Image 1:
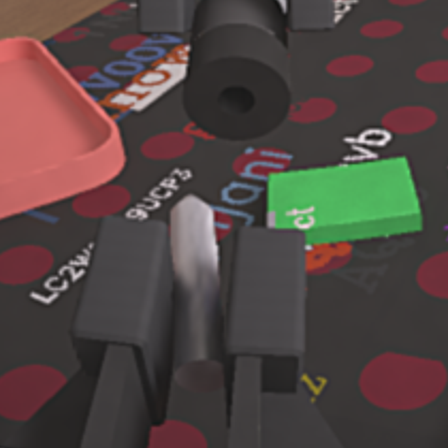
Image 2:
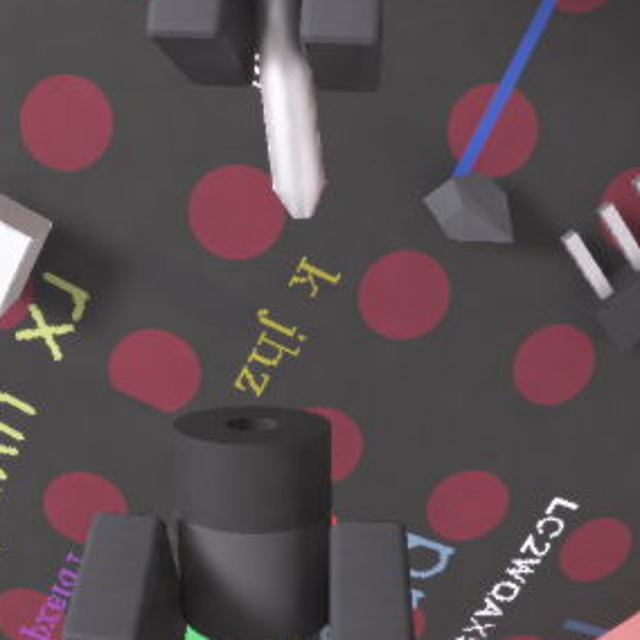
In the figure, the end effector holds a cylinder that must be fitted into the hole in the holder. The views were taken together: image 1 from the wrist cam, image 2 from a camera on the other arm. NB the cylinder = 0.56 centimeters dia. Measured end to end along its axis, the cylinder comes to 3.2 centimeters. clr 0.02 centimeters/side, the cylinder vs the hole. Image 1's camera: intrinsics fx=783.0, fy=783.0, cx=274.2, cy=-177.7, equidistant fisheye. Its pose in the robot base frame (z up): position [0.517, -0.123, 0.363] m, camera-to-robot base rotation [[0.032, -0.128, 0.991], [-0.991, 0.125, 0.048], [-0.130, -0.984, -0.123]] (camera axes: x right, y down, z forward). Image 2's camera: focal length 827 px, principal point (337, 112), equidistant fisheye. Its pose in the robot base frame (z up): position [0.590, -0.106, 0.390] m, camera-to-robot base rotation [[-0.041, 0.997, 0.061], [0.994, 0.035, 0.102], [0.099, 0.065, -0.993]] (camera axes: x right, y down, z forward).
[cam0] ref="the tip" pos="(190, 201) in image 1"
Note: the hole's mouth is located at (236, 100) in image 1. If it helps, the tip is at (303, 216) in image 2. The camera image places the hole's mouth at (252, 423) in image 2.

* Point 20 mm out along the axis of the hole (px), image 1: (232, 187)
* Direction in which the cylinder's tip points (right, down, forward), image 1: [-0.12, -0.16, 0.98]
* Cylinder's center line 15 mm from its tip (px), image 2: (286, 77)
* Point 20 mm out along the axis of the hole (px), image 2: (251, 243)
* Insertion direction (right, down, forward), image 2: [0.00, 0.99, -0.12]
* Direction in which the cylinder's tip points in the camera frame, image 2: [0.11, 0.99, 0.02]
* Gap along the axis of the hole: 2.3 cm
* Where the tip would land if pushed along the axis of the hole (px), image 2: (303, 425)
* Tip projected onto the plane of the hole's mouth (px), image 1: (201, 100)
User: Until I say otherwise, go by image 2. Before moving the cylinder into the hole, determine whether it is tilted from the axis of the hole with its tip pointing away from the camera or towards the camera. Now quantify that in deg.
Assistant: 8 degrees away
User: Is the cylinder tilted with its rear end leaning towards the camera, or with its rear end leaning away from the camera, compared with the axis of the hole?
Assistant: Towards
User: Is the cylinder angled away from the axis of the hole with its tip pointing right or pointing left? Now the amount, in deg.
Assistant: 7 degrees right
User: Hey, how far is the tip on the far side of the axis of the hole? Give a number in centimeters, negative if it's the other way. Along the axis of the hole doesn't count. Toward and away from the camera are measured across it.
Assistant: -0.1
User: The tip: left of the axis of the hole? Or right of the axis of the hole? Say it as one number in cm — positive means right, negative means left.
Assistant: 0.6
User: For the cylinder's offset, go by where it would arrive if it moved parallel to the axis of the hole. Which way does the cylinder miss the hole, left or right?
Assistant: right
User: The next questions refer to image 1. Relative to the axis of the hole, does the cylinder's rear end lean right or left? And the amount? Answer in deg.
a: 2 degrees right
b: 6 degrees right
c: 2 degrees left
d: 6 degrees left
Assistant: b
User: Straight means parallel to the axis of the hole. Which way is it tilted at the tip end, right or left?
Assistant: left
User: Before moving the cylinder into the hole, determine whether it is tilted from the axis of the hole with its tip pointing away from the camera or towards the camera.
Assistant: Away
